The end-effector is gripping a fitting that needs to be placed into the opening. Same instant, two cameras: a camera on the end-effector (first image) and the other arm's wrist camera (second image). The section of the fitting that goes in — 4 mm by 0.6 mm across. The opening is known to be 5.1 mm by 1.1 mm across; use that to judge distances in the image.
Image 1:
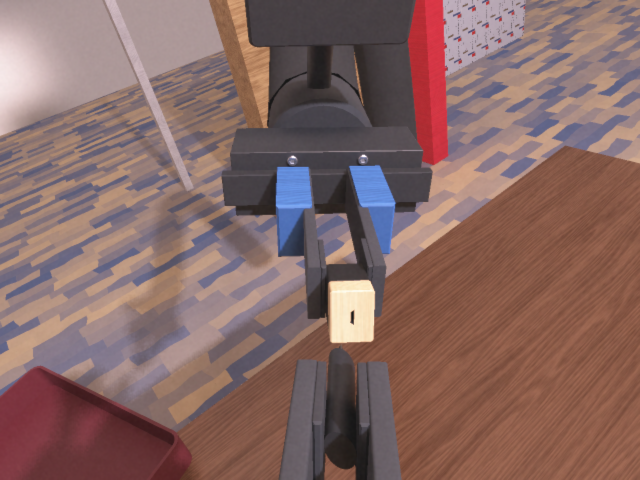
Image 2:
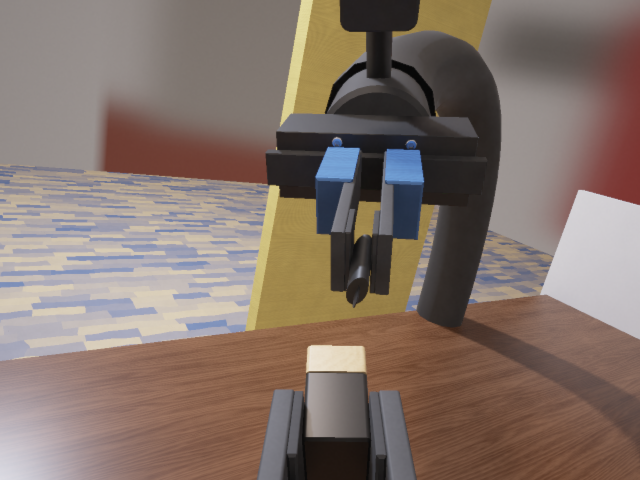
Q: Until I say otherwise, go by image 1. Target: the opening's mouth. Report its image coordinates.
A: x=352, y=317

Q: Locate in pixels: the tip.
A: x=342, y=347

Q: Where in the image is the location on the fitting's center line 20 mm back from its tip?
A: x=341, y=403

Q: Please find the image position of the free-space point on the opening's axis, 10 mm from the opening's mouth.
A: x=356, y=333

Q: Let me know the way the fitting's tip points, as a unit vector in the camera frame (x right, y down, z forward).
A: [0.05, -0.40, 0.91]

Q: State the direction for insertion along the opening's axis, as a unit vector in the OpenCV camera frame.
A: [-0.06, -0.30, 0.95]

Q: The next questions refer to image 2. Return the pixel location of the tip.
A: x=355, y=305

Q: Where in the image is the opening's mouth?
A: x=336, y=369

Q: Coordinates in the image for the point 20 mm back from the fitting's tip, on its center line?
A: x=360, y=266

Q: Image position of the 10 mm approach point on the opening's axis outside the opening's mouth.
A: x=336, y=338

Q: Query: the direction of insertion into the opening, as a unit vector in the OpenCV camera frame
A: [-0.03, 0.58, -0.81]

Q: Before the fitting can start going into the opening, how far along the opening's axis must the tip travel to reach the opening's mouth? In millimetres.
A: 20.7 mm

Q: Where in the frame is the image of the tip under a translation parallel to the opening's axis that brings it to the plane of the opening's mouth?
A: x=358, y=364

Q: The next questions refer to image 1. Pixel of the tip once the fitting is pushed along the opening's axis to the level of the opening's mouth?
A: x=334, y=312

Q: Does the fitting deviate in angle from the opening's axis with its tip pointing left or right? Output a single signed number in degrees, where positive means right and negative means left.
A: 8

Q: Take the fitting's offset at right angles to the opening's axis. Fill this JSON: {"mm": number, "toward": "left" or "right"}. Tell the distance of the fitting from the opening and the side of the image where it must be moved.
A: {"mm": 4.8, "toward": "right"}

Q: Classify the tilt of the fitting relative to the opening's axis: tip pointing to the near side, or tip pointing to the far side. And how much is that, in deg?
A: 5° to the near side

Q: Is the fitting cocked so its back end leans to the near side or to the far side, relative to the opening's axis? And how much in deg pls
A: 5° to the far side

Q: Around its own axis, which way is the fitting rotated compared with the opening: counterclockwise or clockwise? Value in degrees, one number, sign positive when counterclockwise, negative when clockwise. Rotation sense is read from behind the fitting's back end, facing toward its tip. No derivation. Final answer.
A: 19

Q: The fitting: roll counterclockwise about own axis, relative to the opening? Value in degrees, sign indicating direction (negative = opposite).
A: 19

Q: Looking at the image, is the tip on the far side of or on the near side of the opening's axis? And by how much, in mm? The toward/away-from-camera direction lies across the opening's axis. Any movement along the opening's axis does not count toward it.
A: 3.0 mm to the near side

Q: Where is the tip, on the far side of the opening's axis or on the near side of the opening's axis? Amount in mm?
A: 3.0 mm to the near side
